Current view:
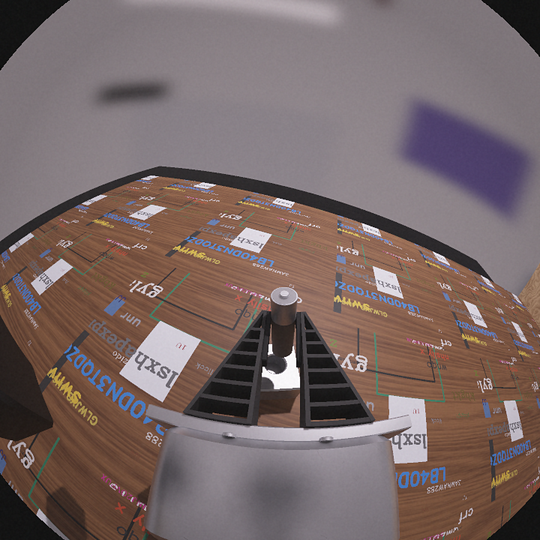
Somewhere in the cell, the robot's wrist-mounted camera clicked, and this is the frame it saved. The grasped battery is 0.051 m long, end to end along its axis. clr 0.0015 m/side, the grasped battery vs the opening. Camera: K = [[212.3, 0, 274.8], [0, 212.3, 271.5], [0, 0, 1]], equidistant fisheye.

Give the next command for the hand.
Tilt the grasped battery's top 10° right, pivoting on its lower end. Move the grasped battery 2.2 mm farther from the camera. Then push it straight in.

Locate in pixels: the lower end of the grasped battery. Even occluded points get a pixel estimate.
(282, 349)

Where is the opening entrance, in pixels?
(275, 363)

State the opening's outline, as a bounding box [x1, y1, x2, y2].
[264, 354, 285, 373]

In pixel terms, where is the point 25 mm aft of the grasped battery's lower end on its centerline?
(283, 326)

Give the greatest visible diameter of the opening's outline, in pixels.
22

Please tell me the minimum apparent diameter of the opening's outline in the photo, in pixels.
18

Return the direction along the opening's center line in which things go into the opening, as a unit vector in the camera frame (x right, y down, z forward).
[-0.17, 0.78, 0.60]

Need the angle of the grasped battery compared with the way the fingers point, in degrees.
90

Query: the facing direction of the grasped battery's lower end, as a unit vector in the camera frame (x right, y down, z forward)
[0.00, 0.82, 0.58]

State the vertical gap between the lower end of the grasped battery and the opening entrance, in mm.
26.3

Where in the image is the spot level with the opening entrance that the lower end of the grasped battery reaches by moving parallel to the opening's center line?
(275, 366)

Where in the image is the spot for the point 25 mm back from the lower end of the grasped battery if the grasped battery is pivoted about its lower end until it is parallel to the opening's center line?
(290, 327)
